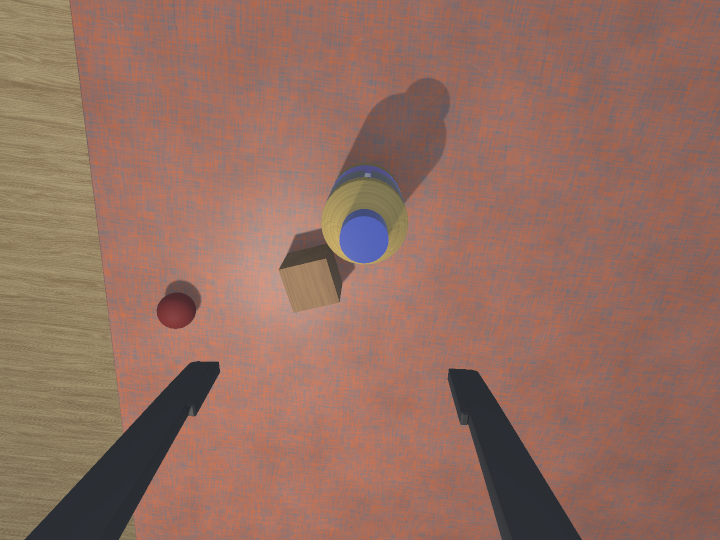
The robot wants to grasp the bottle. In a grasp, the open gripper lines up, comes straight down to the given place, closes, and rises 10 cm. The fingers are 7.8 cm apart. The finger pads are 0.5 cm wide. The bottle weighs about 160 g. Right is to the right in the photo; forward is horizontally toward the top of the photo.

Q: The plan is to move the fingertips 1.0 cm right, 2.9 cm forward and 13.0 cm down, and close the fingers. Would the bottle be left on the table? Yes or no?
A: Yes

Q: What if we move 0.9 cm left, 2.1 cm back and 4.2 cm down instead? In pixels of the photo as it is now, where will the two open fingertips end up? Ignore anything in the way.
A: (236, 350) and (408, 355)

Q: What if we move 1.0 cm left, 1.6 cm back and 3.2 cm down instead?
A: (227, 354) and (409, 359)

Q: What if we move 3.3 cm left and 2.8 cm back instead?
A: (140, 428) and (351, 435)

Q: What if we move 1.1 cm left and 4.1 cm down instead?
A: (227, 310) and (406, 315)

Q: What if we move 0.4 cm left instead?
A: (209, 366) and (436, 373)

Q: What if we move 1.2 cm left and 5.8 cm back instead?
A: (207, 489) and (404, 496)

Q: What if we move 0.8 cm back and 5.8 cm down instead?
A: (262, 310) and (425, 315)

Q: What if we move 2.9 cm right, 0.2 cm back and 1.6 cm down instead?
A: (310, 347) and (517, 353)
